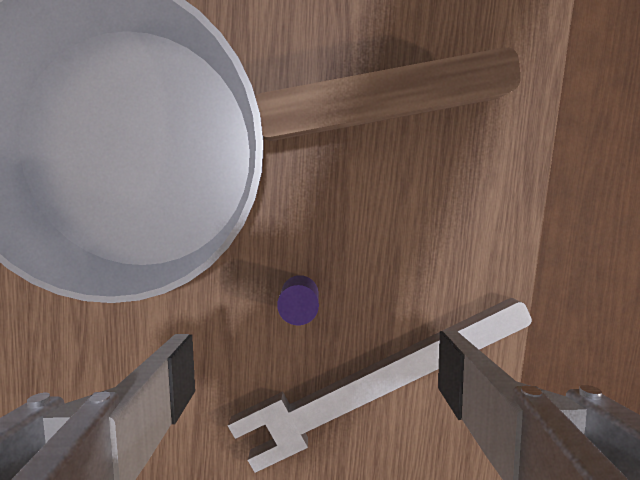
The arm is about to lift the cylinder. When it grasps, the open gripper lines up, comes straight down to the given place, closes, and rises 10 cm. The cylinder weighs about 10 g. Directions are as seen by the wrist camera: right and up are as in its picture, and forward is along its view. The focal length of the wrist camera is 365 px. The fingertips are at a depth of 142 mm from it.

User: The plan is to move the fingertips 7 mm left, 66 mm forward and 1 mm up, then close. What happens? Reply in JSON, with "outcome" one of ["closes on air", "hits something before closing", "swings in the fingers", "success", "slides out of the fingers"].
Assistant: {"outcome": "closes on air"}

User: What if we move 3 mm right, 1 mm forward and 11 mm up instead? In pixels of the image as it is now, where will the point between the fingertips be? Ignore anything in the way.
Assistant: [324, 333]
